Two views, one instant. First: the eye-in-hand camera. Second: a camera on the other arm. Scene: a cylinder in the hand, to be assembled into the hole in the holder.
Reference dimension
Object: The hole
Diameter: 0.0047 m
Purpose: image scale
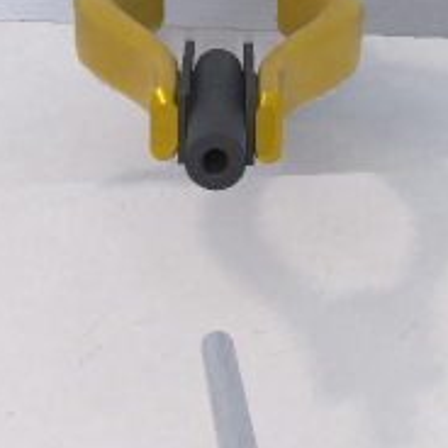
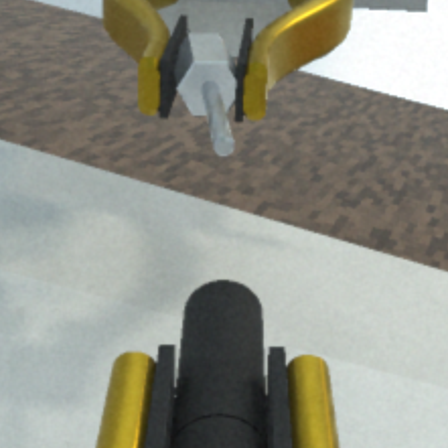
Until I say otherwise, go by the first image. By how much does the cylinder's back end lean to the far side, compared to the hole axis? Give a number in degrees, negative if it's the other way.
0

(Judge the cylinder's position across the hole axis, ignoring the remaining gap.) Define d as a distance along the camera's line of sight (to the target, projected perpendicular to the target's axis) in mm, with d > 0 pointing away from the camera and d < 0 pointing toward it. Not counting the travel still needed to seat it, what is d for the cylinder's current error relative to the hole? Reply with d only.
2

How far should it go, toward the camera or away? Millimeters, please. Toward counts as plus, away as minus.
+2 mm

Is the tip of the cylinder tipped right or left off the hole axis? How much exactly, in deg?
left, 6°
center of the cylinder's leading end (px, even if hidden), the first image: (216, 343)
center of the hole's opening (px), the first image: (215, 162)
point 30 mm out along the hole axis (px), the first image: (213, 227)
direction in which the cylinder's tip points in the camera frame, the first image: [-0.21, -0.36, 0.91]
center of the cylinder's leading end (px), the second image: (224, 147)
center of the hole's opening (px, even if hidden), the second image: (223, 313)
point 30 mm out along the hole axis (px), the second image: (226, 216)
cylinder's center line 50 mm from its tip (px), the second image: (205, 70)
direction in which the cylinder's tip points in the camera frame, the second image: [0.15, 0.33, -0.93]
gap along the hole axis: 64 mm
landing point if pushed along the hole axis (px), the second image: (216, 324)
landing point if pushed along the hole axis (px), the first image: (220, 171)

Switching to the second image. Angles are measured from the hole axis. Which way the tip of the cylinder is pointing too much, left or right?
It points too much to the right.

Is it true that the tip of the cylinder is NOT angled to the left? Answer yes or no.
yes

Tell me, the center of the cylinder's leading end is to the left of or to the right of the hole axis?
left

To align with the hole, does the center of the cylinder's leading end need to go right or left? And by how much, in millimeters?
right, 1 mm
